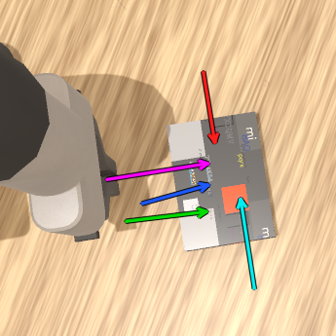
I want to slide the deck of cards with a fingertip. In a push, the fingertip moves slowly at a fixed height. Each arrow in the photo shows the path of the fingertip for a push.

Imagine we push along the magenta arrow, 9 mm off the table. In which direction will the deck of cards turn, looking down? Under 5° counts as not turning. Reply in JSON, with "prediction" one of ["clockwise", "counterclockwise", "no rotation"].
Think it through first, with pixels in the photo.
The push goes from [106, 179] to [207, 163].
In the photo, it goes mostly right.
The center of mass is at [221, 181].
The push's line passes above the center of mass.
Pushing right, above the center of mass, turns it clockwise.
Answer: {"prediction": "clockwise"}
